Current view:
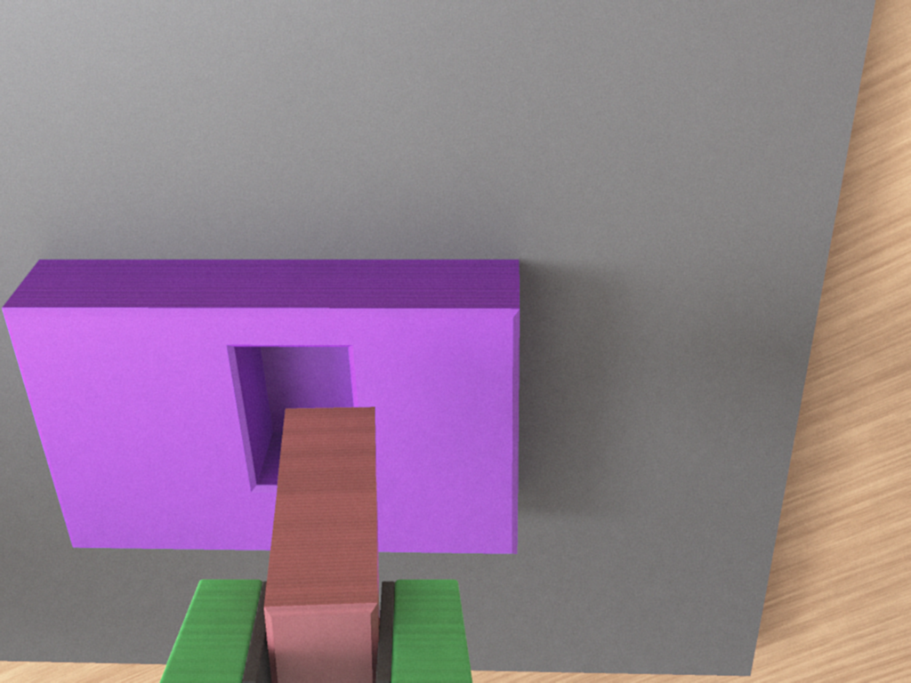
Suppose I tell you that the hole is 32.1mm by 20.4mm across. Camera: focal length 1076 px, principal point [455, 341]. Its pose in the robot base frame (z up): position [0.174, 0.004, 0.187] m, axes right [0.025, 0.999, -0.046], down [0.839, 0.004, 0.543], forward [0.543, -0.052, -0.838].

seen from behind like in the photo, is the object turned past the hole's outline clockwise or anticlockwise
clockwise
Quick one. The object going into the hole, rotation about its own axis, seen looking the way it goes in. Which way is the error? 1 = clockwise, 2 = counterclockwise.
1
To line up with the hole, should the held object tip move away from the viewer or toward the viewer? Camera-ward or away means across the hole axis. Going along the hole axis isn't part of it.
Away
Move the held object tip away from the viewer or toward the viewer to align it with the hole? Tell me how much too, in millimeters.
20.0 mm away
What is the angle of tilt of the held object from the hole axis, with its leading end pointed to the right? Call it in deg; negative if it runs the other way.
-6
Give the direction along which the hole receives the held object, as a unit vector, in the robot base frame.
[0.00, 0.00, -1.00]
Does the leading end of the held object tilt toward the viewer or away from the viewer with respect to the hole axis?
Away
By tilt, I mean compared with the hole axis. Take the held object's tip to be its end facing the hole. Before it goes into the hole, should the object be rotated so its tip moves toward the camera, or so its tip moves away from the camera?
It should be rotated so its tip moves toward the camera.
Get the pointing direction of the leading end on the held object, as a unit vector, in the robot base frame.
[0.01, -0.12, -0.99]
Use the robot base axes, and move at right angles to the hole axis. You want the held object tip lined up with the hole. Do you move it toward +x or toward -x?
+x
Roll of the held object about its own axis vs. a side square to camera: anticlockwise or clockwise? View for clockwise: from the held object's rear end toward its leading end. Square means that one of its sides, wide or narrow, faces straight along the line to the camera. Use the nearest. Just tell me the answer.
Anticlockwise
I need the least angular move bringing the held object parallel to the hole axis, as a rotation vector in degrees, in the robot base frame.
[7, 1, 0]
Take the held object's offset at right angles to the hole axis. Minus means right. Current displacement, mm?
-7.4 mm
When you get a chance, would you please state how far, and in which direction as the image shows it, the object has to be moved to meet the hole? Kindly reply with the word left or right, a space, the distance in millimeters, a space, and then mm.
left 7.4 mm
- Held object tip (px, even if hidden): [334, 471]
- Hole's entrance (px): [299, 422]
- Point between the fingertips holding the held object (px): [330, 615]
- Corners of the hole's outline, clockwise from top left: [232, 349], [347, 350], [360, 489], [255, 488]
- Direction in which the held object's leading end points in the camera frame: [-0.07, -0.53, 0.84]
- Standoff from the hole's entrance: 34.2 mm
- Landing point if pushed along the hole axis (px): [361, 345]
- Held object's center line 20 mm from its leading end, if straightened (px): [312, 568]
